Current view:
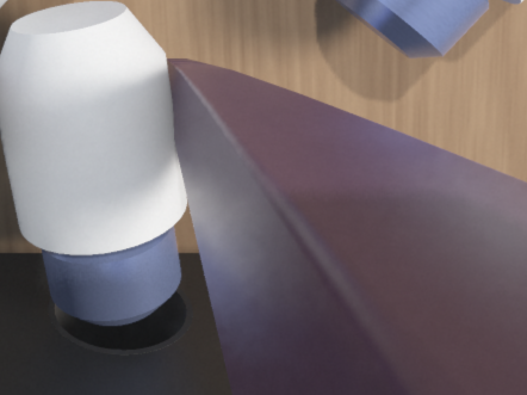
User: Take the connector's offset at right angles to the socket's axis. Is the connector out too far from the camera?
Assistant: No
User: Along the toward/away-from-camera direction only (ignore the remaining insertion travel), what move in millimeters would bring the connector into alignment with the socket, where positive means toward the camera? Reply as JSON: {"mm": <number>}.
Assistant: {"mm": -2.1}
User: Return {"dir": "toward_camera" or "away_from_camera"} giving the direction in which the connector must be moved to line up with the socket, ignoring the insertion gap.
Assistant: {"dir": "away_from_camera"}
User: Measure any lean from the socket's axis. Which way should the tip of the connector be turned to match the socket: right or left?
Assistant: Left
